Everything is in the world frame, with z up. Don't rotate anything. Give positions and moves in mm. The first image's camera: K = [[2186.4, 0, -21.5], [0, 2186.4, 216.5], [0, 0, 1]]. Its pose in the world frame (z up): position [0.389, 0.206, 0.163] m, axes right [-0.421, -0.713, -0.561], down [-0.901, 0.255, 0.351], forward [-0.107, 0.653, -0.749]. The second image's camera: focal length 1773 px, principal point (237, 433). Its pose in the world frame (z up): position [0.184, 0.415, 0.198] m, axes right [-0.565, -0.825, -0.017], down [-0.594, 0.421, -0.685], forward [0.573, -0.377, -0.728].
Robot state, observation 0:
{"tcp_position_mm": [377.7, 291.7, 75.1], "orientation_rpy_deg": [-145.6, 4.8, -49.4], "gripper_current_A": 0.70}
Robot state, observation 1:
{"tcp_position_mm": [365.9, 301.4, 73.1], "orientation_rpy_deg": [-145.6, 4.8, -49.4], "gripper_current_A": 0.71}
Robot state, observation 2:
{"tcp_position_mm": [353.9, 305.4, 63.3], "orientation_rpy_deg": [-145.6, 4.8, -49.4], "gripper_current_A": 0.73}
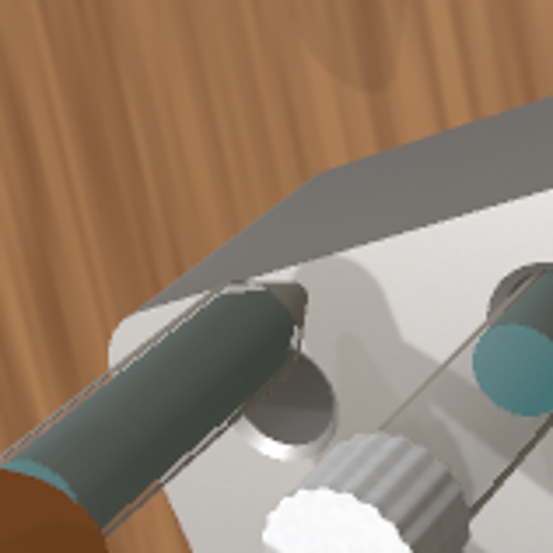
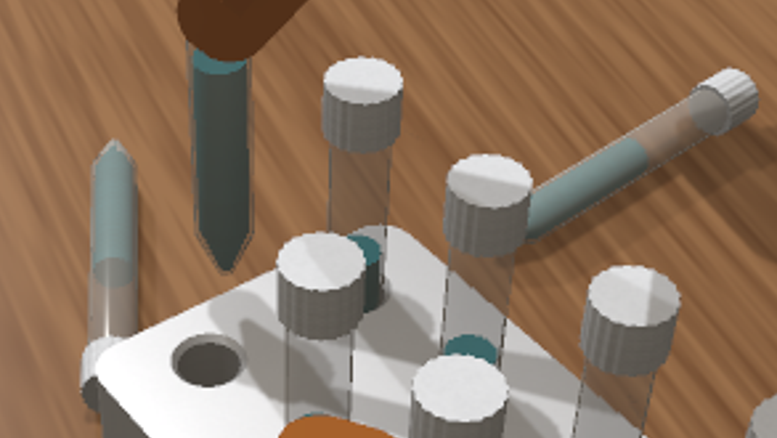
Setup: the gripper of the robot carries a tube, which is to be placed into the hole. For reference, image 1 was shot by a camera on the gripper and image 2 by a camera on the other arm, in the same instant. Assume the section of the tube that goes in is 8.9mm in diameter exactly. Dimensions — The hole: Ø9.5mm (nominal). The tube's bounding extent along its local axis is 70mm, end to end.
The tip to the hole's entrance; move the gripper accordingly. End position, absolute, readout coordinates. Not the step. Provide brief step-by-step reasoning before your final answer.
Now at [353.9, 305.4, 63.3]
Move by [-9.9, 9.9, -5.4]
x: 353.9 - 9.9 = 344.0
y: 305.4 + 9.9 = 315.3
z: 63.3 - 5.4 = 57.9
Answer: [344.0, 315.3, 57.9]

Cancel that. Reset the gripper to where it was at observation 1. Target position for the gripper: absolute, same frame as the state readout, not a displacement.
[365.9, 301.4, 73.1]
